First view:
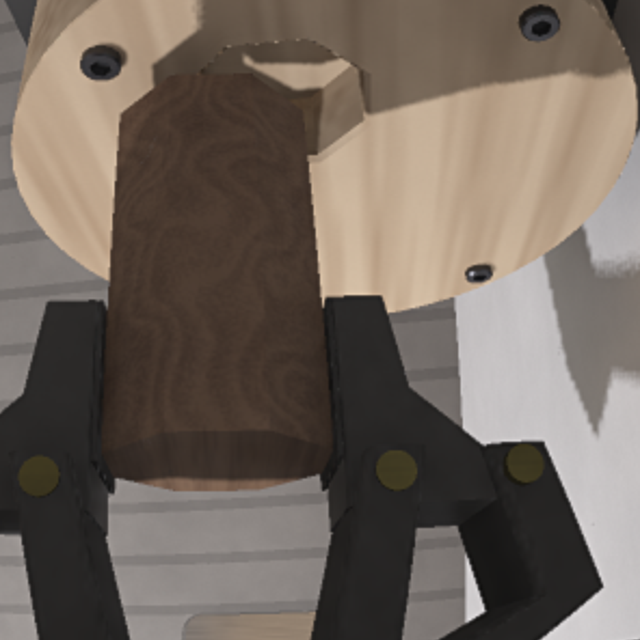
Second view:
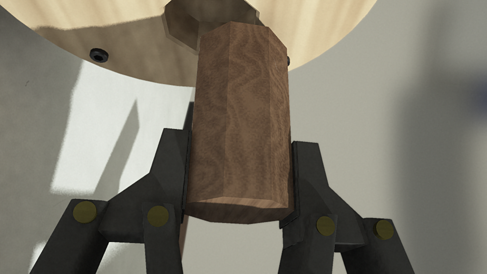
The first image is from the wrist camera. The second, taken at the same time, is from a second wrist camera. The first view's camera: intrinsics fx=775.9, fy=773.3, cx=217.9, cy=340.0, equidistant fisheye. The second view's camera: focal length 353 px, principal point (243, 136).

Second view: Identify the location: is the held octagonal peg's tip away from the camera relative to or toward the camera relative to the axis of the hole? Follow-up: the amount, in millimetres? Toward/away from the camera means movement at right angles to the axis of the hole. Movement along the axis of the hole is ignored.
4 mm away
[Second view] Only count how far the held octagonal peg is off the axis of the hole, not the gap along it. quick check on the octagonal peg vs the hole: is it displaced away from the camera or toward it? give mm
away from the camera, 4 mm
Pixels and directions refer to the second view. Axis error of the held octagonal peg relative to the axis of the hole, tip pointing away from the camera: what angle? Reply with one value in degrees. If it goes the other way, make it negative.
0
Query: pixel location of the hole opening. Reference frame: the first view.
(277, 109)
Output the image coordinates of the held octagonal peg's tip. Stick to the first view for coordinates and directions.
(211, 135)
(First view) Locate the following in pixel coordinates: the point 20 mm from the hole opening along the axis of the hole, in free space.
(285, 210)
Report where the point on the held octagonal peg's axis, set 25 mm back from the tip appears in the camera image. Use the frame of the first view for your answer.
(214, 277)
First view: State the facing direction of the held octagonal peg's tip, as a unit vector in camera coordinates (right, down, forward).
[-0.02, -0.91, 0.42]
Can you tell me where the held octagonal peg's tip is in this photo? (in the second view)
(241, 53)
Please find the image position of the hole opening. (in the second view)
(210, 25)
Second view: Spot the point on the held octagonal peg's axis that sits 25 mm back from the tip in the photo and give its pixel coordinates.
(239, 122)
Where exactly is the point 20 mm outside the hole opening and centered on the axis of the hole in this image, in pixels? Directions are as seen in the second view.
(206, 77)
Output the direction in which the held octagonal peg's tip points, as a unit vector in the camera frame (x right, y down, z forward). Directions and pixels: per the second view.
[0.02, -0.90, 0.44]
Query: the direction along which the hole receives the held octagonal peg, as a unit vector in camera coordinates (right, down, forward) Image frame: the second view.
[0.02, -0.90, 0.44]
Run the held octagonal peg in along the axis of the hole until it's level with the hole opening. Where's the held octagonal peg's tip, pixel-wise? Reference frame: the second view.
(241, 35)
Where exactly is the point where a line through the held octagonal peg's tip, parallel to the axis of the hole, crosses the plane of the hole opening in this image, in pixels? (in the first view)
(211, 99)
